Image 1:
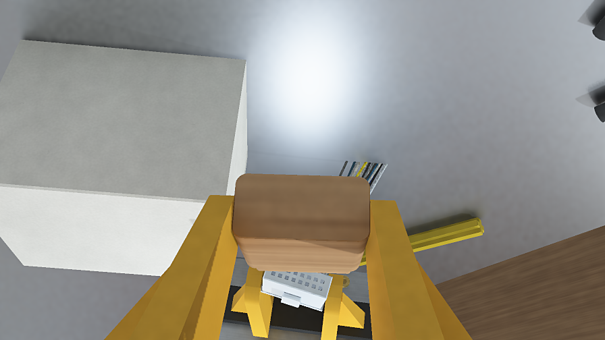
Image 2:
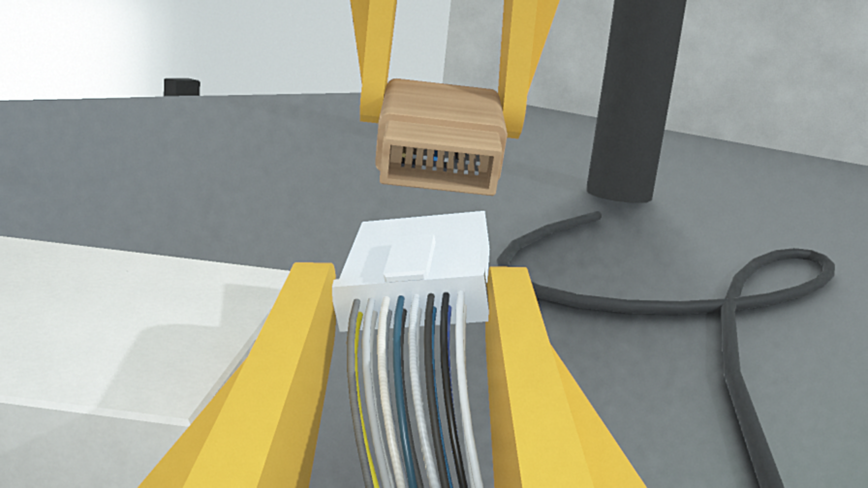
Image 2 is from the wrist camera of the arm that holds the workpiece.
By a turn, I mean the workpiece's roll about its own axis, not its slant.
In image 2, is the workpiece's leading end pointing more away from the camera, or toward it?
Away
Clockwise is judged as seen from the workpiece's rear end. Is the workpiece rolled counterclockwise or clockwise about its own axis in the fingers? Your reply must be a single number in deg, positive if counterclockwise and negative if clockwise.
9
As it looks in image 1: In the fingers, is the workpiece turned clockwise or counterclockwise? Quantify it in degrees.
9° clockwise
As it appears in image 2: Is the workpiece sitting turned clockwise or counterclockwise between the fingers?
Counterclockwise
